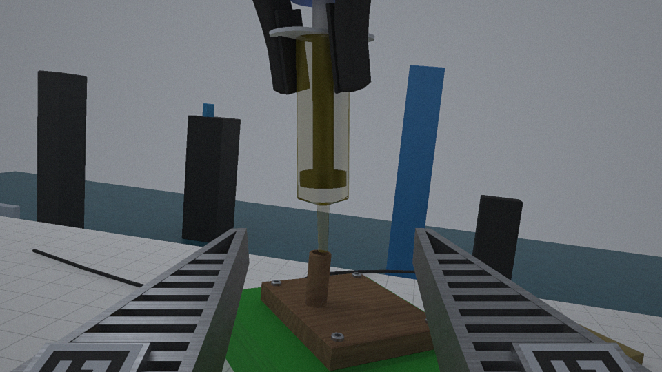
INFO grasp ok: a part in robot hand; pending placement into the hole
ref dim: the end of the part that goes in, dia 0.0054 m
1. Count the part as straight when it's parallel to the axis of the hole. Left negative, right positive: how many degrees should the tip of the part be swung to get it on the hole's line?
-5°
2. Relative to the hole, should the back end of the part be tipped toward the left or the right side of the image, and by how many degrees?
Toward the right side, 5 degrees
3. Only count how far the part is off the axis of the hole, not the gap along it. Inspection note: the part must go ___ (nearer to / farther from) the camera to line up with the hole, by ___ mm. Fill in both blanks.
Farther from, 2.8 mm
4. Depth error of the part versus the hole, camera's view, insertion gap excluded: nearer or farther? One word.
nearer
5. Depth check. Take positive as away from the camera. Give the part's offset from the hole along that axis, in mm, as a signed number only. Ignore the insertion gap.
-2.8
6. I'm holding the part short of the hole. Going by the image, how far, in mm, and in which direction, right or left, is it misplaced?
1.1 mm, right
